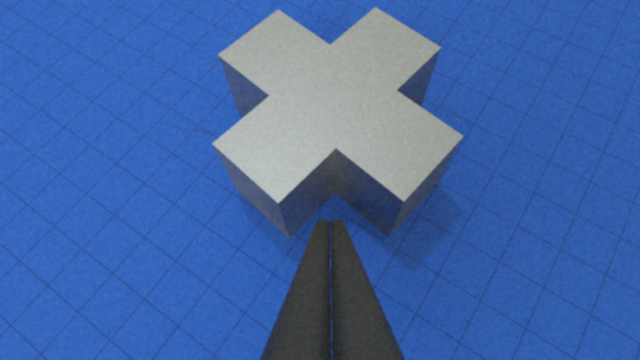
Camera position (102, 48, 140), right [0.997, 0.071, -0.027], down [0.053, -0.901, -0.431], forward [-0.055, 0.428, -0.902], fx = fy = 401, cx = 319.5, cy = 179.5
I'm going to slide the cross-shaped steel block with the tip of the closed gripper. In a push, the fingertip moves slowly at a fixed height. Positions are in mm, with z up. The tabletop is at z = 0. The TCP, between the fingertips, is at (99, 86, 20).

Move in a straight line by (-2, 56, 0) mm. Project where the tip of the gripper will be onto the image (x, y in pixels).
(333, 90)

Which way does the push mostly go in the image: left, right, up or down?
up

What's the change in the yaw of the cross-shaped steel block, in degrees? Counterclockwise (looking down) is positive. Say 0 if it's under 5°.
0

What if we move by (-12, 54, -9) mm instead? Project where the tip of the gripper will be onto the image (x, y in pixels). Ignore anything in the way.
(307, 108)
